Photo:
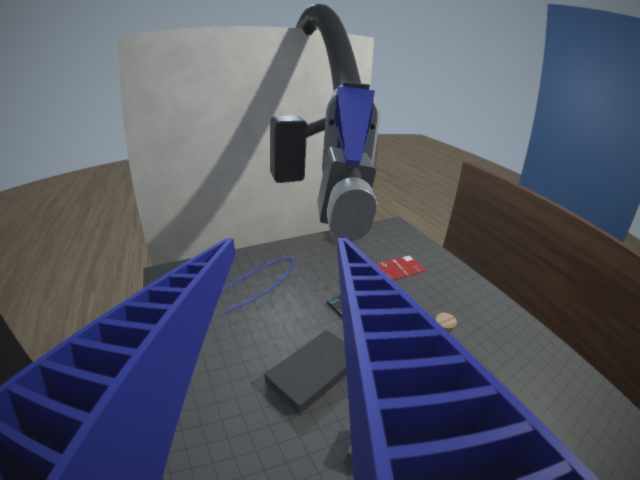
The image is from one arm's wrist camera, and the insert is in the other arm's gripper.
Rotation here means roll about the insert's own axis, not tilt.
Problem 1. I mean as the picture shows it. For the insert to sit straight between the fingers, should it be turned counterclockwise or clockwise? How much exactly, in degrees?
6.6° counterclockwise
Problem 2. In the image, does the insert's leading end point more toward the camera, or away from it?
toward
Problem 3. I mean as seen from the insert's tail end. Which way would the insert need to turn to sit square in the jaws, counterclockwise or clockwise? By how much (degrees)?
6.6° clockwise
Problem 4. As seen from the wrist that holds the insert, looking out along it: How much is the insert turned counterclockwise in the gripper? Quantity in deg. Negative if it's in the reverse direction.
+6.6
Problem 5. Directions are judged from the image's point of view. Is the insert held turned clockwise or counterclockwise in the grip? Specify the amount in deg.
6.6° clockwise
